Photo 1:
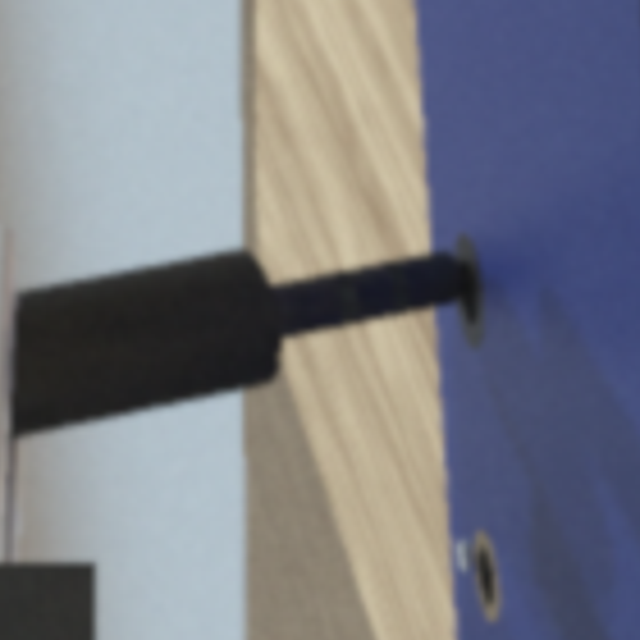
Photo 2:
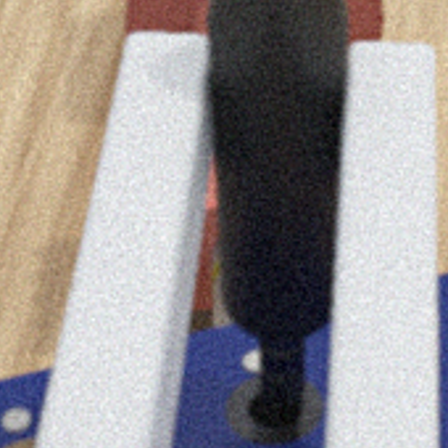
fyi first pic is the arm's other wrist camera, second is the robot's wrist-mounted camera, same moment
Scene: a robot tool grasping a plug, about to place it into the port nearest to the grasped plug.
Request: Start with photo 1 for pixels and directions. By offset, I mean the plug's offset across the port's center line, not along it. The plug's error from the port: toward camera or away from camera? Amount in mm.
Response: Away from camera, 0.7 mm.

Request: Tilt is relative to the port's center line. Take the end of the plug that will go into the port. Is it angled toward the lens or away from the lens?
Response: Away from the lens

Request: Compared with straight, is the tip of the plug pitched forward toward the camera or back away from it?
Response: The tip is pitched back away from the camera.

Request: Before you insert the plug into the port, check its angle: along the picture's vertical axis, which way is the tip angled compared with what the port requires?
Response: Up

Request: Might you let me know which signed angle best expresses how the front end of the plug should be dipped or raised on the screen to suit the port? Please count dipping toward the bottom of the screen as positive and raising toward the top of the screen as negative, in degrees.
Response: +4°
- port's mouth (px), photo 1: (469, 291)
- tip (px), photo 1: (456, 275)
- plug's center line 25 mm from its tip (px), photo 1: (85, 350)
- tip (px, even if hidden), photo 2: (282, 392)
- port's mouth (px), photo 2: (274, 408)
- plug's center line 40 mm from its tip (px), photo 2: (278, 58)
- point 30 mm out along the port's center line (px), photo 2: (254, 96)
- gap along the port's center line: 0.6 mm
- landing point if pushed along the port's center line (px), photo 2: (283, 397)
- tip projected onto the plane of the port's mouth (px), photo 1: (464, 274)

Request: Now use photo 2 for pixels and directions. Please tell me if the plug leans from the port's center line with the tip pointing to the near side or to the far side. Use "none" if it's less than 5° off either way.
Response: far side
